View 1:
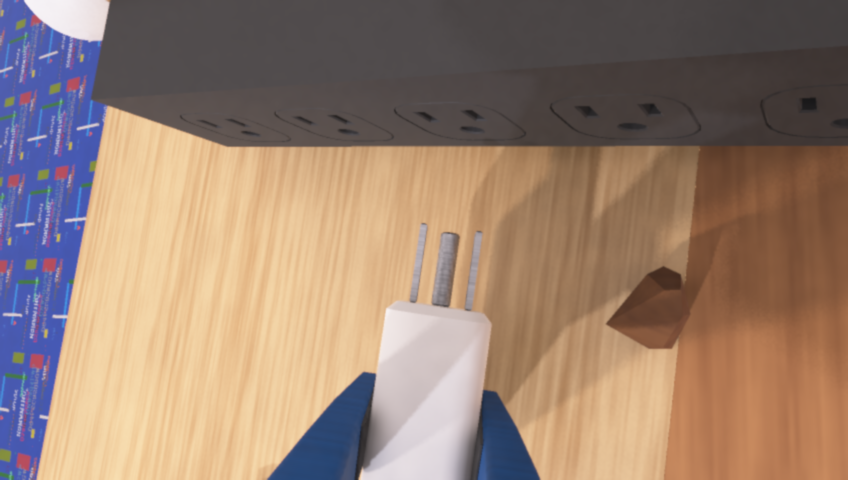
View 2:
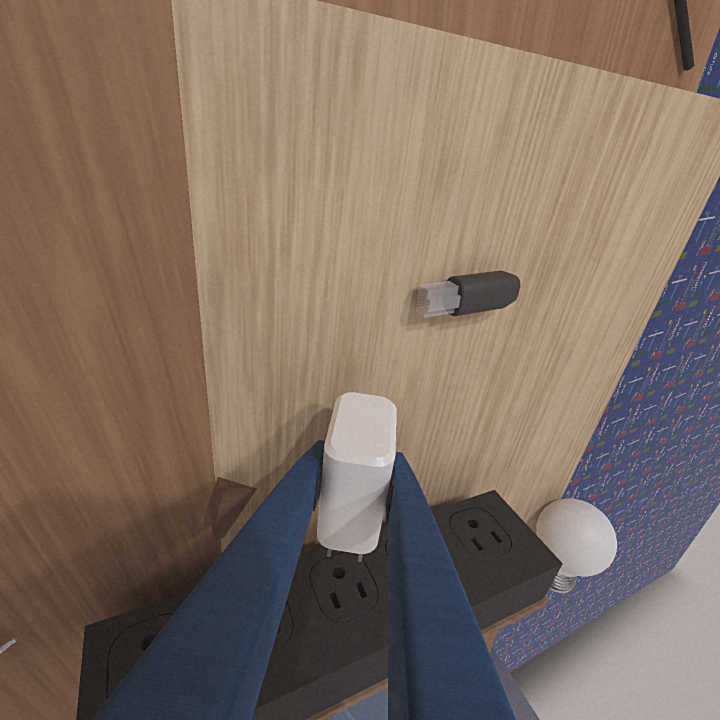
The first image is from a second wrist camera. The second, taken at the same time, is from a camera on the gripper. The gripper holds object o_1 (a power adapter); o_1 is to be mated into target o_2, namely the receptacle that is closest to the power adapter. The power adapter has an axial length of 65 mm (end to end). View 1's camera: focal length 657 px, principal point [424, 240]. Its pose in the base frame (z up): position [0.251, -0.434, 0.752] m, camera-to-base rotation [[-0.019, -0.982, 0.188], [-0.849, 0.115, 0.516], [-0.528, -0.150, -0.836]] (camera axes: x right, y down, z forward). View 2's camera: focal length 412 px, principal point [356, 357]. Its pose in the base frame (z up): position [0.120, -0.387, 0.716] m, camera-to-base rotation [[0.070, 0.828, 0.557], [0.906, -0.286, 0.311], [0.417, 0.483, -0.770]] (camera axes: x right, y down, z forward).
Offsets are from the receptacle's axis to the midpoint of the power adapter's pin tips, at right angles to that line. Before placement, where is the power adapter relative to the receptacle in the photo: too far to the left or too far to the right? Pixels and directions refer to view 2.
It's too far to the left.

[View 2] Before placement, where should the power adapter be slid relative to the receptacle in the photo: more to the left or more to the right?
It should be slid more to the right.

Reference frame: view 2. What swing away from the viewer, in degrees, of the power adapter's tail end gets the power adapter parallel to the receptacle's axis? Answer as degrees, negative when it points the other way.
0

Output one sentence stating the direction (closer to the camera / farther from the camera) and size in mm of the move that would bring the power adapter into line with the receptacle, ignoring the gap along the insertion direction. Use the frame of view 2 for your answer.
Move it 2 mm closer to the camera.

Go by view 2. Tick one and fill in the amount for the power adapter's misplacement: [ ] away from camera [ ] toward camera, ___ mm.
Away from camera, 2 mm

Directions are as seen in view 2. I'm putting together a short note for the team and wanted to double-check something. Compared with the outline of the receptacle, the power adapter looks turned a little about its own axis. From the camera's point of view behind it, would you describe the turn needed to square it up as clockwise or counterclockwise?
Counterclockwise

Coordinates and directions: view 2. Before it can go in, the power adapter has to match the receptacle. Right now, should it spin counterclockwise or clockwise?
counterclockwise
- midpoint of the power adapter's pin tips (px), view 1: [451, 230]
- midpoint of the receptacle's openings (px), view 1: [460, 123]
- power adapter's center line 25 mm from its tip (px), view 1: [436, 334]
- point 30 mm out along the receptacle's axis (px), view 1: [442, 246]
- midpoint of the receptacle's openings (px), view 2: [343, 583]
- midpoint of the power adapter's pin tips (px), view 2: [346, 542]
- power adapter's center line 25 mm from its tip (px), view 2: [352, 501]
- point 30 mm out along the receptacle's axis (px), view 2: [350, 540]
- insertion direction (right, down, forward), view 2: [-0.10, 0.87, 0.49]
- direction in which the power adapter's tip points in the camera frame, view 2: [-0.10, 0.87, 0.49]
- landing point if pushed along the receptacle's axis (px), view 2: [341, 579]
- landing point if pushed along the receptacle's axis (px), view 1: [466, 126]
